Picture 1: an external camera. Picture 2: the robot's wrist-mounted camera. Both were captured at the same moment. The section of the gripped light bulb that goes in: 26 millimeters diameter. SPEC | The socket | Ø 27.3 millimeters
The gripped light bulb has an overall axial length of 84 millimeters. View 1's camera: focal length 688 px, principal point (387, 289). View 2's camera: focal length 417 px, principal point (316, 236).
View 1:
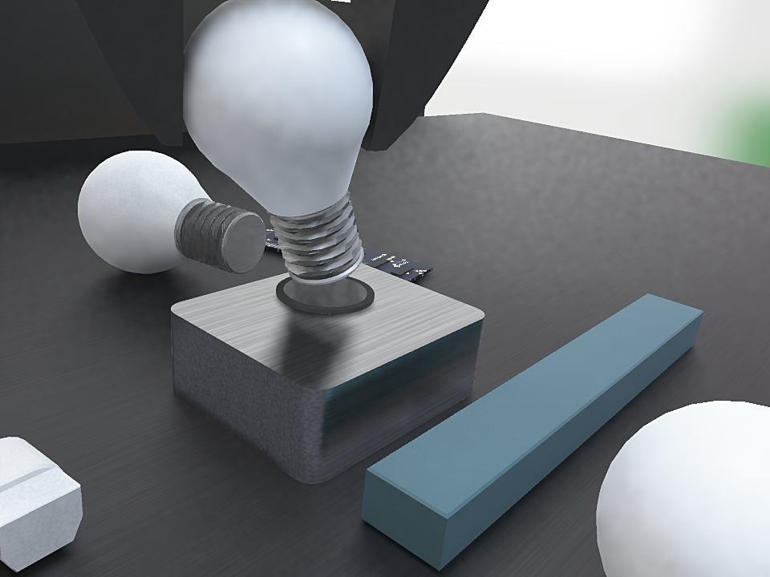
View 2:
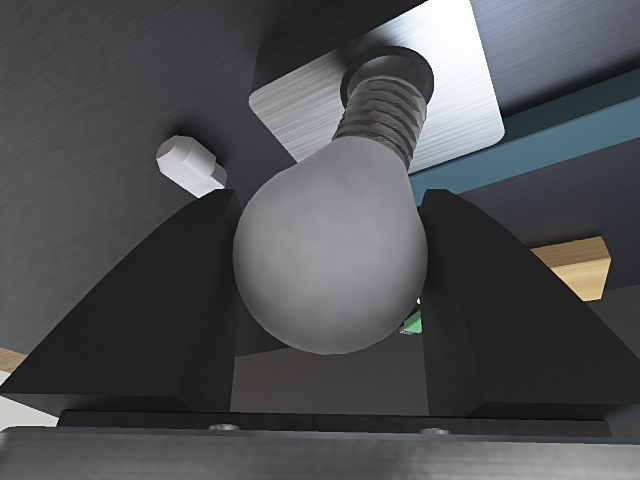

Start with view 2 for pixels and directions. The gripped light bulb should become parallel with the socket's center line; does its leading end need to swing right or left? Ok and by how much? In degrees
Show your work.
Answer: Leading end at (389, 104)
50 mm back along its center line: (338, 232)
If it were straight, that would be at (404, 227)
The difference has a component of 67.0 px left
At about 3.69 px/mm, that's 67.0 / 3.69 = 18.2 mm
Its tail end leans asin(18.2 / 50) = 21° that way, so its leading end points right
Answer: 21° left
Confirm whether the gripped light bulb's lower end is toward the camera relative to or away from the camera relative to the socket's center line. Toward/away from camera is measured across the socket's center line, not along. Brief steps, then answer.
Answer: View 2: leading end at (389, 104), socket at (386, 91)
View 1: leading end at (326, 263), socket at (325, 290)
Let g be the gap along the axis, d the offset away from view 2's camera, and s the offset to the right in view 2
s ≈ 0.4 mm
In view 2 it looks 4.0 mm out along the axis: 0.61 g + 0.8 d = 4.0
In view 1 it looks 8.7 mm out along the axis: 0.93 g - 0.33 d + 0.18 s = 8.7
Solving: g = 8.7 mm, d = -1.6 mm
Answer: toward
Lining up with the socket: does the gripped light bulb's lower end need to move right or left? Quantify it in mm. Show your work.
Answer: Leading end at (389, 104), socket at (386, 91)
Gap along the axis ≈ 8.8 mm
Pushed straight in, it lands at (387, 87)
Its miss has a component of 1.3 px right
Scale that way ≈ 2.99 px/mm
Offset = 1.3 / 2.99 = 0.4 mm
Answer: 0.4 mm left
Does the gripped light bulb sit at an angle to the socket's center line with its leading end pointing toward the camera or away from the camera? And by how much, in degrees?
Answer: 4° toward
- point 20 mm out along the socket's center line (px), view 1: (329, 231)
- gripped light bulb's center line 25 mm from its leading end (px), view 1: (307, 196)
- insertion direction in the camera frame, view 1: [-0.09, 0.92, 0.37]
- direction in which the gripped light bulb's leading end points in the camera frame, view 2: [0.36, -0.85, 0.39]
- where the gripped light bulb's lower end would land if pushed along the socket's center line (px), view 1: (324, 288)
